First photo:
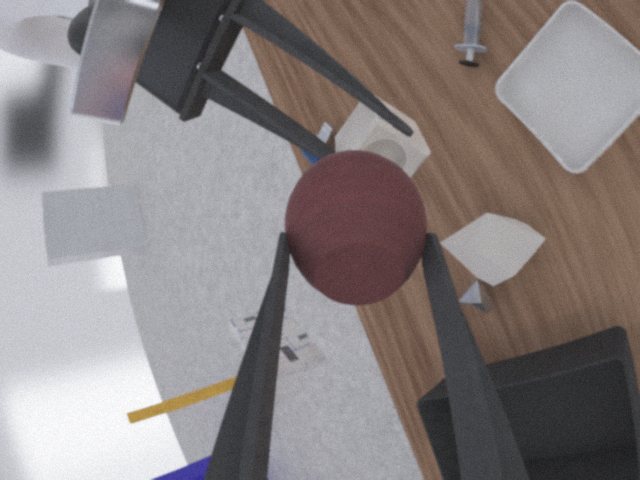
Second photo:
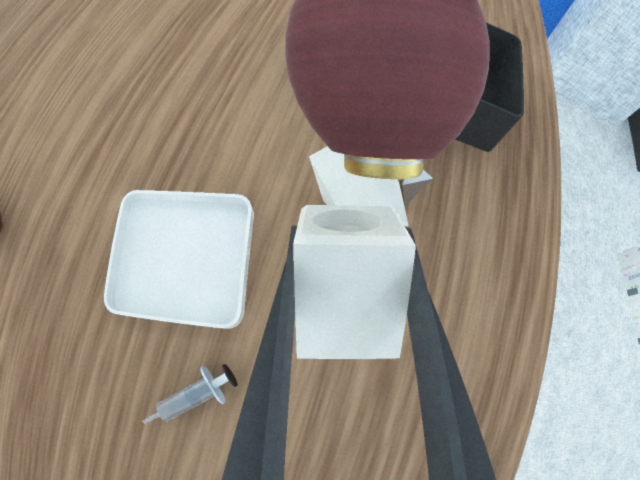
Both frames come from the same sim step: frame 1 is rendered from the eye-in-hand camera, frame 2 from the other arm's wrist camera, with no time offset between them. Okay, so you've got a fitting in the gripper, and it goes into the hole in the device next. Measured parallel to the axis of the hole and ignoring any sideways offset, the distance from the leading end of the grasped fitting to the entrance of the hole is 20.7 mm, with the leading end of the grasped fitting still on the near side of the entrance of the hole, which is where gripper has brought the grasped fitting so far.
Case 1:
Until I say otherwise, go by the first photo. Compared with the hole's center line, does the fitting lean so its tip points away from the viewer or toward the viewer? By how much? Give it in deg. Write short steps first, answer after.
Tip at [351, 178]
50 mm back along its center line: [357, 246]
If it were straight, that would be at [357, 246]
The difference has a component of 0.0 px toward the viewer
At about 1.97 px/mm, that's 0.0 / 1.97 = 0.0 mm
Its tail end leans asin(0.0 / 50) = 0° that way
So: 0°
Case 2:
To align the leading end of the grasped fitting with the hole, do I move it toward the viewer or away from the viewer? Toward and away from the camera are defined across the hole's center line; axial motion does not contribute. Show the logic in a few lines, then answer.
The first photo: tip at [351, 178], hole at [383, 160]
The second photo: tip at [383, 171], hole at [347, 219]
Let g be the gap along the axis, d the offset away from the first photo's camera, and s the offset to the right in the first photo
s ≈ -17.9 mm
In the first photo it looks 4.8 mm out along the axis: 0.48 g + 0.87 d + 0.08 s = 4.8
In the second photo it looks 14.8 mm out along the axis: 0.95 g + 0.23 d + 0.21 s = 14.8
Solving: g = 20.5 mm, d = -4.2 mm
So: away
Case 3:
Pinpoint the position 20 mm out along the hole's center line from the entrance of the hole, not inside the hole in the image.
[388, 178]
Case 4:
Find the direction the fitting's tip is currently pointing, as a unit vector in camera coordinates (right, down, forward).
[0.02, -0.65, 0.76]
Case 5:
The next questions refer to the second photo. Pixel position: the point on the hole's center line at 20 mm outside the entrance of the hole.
[349, 163]
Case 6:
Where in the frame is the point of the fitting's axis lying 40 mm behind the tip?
[387, 37]
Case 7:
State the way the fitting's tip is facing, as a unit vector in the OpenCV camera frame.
[-0.01, 0.93, 0.37]
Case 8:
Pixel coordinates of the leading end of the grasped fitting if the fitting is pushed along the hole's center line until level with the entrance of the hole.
[379, 236]
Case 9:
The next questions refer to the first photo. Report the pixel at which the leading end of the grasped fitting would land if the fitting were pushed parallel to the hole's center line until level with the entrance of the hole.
[350, 158]
